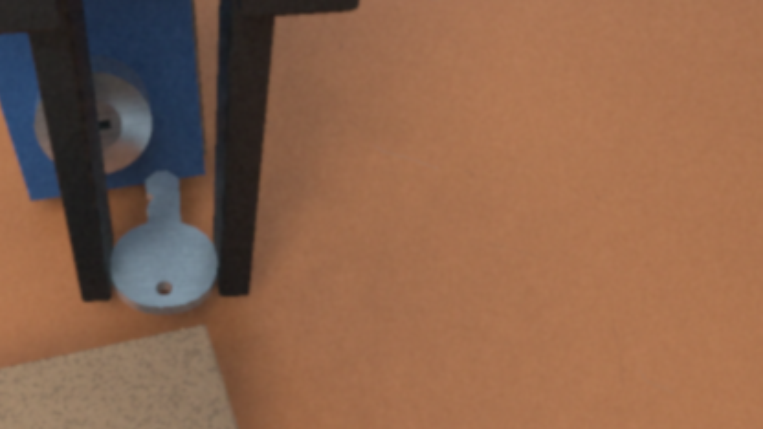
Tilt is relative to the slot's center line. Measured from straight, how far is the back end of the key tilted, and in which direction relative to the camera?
9.7°, away from the camera
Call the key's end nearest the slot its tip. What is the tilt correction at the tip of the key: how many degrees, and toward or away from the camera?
9.7° away from the camera
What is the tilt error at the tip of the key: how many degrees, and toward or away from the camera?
9.7° toward the camera
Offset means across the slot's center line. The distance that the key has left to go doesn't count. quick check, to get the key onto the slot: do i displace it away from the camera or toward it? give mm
toward the camera, 15 mm
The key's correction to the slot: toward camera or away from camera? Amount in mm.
Toward camera, 15 mm.
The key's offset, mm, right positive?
17 mm
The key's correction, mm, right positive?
-17 mm
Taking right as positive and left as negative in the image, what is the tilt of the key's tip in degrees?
4.5°
